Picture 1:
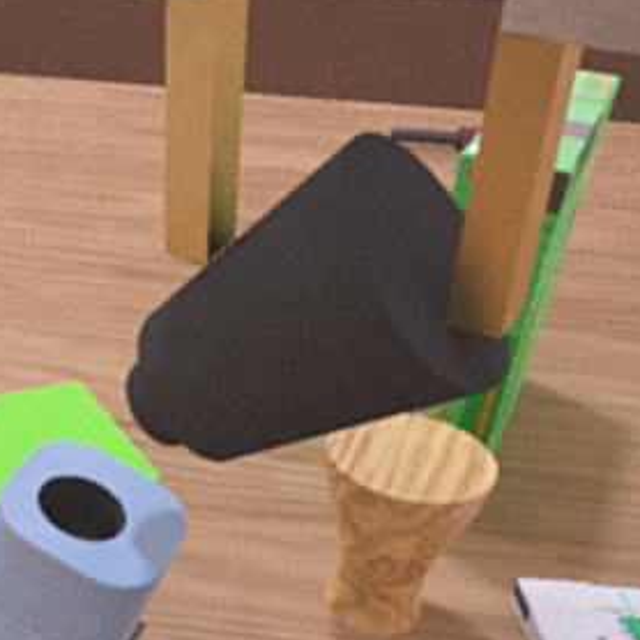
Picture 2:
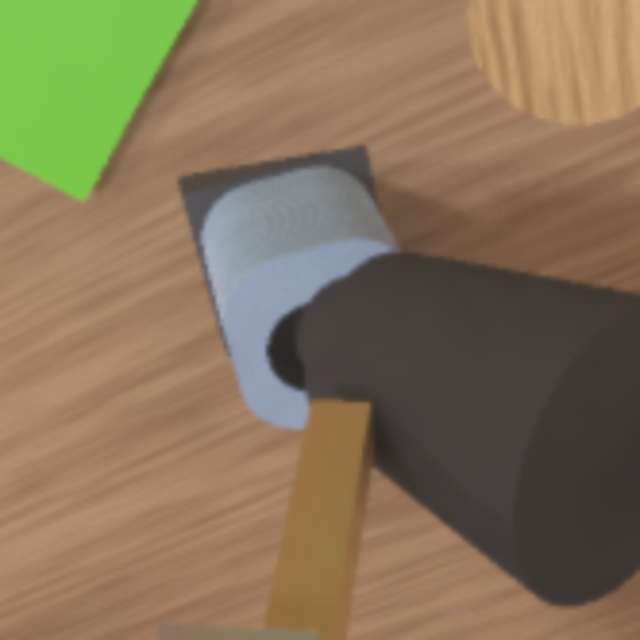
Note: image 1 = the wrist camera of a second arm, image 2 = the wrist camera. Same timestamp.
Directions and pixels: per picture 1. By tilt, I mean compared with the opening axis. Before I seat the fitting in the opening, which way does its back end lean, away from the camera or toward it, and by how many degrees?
Toward the camera, by 8.9 degrees.
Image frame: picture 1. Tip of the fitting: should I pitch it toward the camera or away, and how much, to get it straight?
Toward, 8.9°
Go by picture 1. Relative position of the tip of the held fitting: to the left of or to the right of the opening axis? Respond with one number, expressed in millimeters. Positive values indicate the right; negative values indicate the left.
4.8
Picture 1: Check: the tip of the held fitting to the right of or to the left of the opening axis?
right
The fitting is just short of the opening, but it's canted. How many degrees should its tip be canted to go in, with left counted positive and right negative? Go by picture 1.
-29.2°
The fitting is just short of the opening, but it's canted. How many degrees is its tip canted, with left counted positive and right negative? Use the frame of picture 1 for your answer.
+29.2°
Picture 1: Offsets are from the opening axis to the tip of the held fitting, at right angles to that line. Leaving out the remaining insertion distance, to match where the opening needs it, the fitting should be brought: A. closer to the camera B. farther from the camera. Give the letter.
A
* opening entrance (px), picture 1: x=82, y=507
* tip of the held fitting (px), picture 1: x=157, y=404
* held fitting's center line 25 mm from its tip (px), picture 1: x=263, y=348
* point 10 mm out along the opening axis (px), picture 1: x=99, y=469
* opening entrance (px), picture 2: x=317, y=347
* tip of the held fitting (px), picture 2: x=338, y=327
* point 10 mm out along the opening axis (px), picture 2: x=327, y=374
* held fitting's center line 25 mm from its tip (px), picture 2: x=452, y=378
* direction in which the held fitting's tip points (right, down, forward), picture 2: [-0.74, -0.37, 0.56]
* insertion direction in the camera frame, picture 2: [-0.30, -0.54, 0.79]
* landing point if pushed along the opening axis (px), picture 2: x=316, y=276
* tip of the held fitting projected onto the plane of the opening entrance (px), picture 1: x=122, y=480
